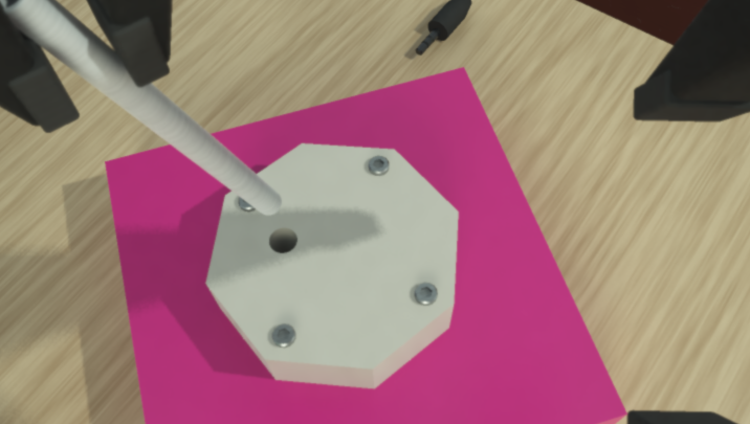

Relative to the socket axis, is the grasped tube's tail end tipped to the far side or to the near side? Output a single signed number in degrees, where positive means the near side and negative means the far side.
+7
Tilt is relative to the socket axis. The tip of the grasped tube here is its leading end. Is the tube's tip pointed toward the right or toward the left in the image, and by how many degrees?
Toward the right, 16°
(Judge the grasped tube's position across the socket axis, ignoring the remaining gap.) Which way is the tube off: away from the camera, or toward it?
away
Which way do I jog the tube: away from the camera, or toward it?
toward
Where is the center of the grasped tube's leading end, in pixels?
(269, 202)
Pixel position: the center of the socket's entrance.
(283, 240)
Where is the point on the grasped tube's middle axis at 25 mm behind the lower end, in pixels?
(228, 169)
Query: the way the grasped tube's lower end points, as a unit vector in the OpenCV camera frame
[0.26, 0.26, 0.93]
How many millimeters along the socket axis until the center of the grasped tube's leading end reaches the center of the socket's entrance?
19.4 mm
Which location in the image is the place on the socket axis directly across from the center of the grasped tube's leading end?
(272, 206)
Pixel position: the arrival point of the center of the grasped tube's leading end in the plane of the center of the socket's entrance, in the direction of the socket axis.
(280, 236)
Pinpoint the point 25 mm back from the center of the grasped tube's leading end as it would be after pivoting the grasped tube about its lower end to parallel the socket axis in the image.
(252, 148)
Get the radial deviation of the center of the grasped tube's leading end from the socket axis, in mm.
1.6
